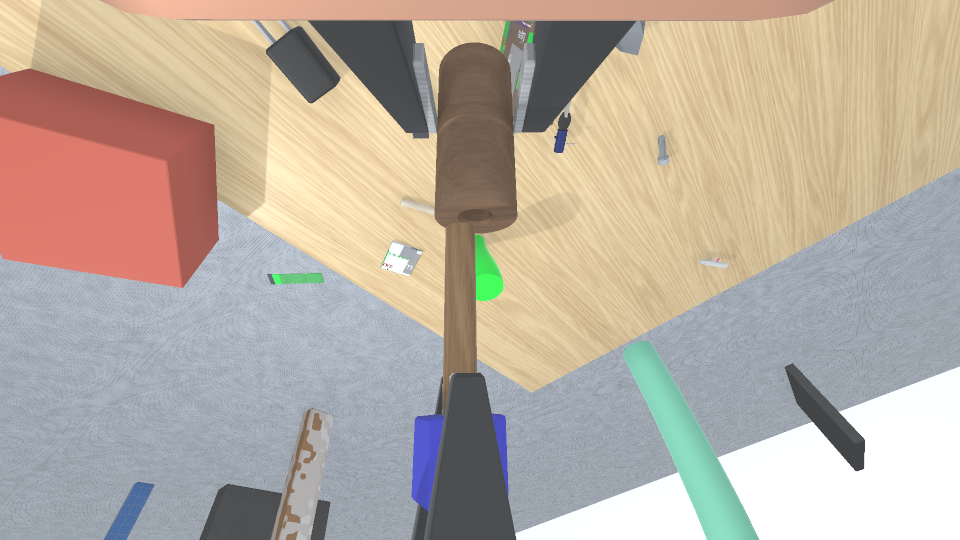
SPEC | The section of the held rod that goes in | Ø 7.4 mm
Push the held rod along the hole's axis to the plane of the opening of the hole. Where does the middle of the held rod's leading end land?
(460, 217)

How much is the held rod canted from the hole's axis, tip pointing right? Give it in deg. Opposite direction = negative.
0

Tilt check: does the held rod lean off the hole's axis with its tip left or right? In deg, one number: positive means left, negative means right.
0

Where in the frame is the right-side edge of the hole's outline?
(491, 217)

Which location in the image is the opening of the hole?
(476, 217)

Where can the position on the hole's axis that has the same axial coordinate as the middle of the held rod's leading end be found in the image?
(476, 229)

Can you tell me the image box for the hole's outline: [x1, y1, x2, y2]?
[460, 210, 491, 224]

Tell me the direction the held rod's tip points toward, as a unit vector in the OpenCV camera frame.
[-0.02, -0.94, 0.34]

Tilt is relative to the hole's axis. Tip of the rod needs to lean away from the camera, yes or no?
No

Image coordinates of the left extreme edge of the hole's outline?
(460, 217)

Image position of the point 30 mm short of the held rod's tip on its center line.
(460, 351)

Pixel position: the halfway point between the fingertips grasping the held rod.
(458, 373)
